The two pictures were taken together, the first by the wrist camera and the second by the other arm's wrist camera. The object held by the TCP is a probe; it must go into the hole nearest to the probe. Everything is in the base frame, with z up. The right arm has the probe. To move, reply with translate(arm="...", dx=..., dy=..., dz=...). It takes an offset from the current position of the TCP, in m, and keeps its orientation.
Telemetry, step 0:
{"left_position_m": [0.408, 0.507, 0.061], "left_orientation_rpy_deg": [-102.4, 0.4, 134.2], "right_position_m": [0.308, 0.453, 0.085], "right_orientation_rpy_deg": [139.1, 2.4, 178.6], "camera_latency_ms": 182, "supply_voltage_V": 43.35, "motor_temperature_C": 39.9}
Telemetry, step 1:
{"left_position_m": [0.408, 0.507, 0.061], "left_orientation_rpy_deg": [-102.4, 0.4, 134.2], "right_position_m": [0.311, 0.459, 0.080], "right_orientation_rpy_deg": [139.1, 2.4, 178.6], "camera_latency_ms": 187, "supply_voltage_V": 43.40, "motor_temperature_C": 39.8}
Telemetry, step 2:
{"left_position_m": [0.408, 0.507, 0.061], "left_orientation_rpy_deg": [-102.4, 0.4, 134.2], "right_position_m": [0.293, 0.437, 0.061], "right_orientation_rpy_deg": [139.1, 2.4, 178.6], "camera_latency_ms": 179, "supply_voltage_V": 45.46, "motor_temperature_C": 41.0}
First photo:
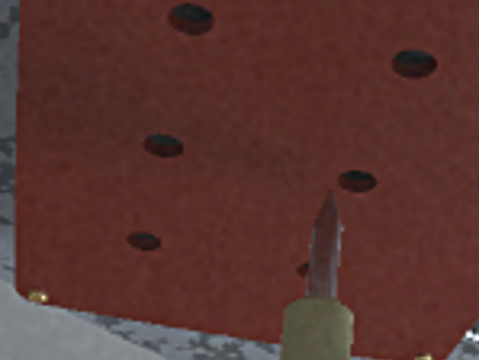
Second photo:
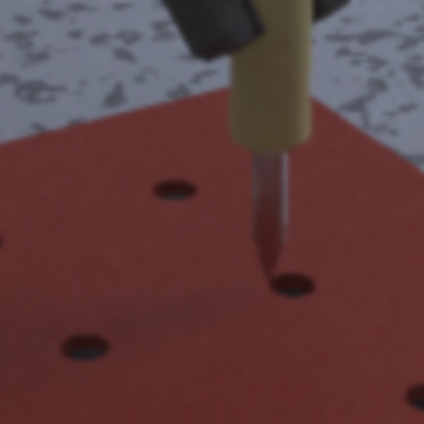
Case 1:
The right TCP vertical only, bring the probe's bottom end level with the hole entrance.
translate(arm="right", dx=0.000, dy=0.000, dz=-0.003)

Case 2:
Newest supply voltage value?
45.46 V

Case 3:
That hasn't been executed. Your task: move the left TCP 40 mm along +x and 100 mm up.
translate(arm="left", dx=0.040, dy=0.000, dz=0.100)
